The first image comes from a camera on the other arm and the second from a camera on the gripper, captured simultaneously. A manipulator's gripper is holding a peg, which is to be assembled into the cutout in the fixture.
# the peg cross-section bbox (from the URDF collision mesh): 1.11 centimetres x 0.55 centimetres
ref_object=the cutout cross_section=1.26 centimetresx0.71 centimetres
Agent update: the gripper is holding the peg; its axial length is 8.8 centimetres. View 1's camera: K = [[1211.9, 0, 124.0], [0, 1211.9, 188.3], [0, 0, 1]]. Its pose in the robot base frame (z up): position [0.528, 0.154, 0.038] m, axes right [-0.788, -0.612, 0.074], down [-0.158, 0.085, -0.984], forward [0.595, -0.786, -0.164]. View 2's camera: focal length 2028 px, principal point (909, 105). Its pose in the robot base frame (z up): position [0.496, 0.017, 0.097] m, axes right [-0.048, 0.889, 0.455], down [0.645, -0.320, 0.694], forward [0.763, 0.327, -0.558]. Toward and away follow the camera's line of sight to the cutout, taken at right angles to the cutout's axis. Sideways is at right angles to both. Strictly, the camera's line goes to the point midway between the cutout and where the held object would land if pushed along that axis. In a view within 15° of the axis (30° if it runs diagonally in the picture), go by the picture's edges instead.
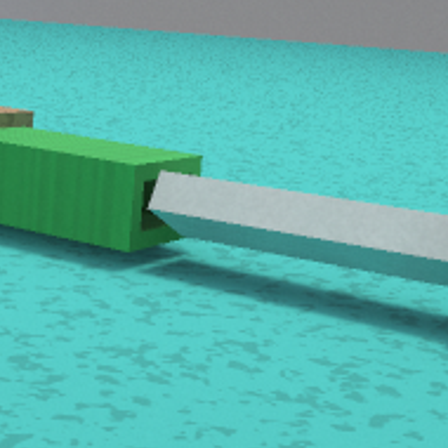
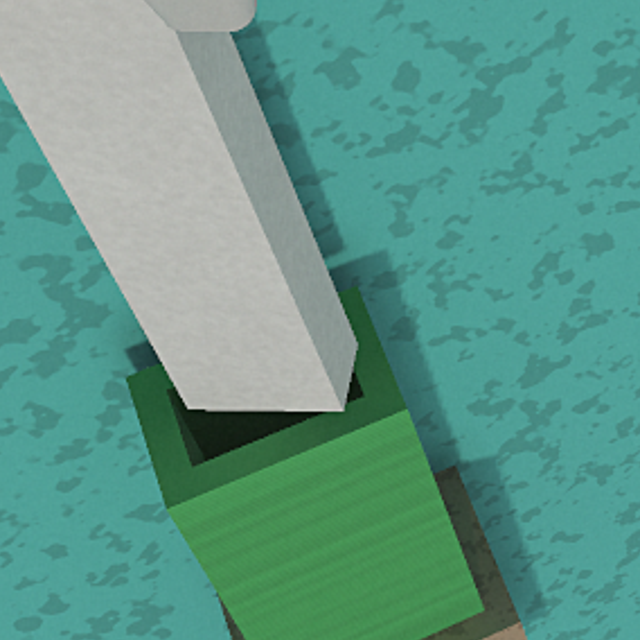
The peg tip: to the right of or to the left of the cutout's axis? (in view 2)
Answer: Right

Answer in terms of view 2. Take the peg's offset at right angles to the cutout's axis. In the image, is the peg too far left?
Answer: No

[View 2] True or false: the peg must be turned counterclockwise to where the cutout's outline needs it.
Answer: True

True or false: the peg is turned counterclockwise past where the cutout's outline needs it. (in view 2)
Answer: False

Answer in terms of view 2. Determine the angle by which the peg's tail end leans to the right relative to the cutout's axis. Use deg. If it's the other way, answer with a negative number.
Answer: 0

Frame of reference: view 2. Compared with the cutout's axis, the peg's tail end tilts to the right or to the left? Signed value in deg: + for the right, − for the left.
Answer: 0

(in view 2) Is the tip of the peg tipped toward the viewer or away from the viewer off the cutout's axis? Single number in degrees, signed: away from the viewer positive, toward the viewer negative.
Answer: 1

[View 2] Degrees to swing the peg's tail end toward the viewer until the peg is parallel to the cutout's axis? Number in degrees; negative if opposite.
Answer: -1
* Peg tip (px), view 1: (172, 204)
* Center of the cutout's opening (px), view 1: (166, 202)
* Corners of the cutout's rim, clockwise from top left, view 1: (143, 181), (192, 173), (188, 221), (140, 232)
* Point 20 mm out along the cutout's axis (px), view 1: (295, 226)
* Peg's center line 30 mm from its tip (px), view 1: (375, 239)
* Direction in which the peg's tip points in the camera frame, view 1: [-0.82, -0.14, 0.55]
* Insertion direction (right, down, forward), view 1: [-0.82, -0.15, 0.55]
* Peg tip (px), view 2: (274, 376)
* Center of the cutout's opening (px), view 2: (265, 392)
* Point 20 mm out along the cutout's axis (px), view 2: (188, 232)
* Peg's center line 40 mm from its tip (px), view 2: (98, 14)
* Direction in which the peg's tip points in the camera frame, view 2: [0.00, 0.61, 0.79]
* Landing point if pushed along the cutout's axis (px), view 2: (279, 387)
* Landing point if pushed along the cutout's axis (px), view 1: (163, 202)

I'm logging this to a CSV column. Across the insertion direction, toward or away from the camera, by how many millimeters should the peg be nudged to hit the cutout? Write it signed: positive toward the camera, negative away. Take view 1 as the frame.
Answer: -1.0

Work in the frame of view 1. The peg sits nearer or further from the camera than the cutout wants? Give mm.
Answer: Nearer, 1.0 mm.
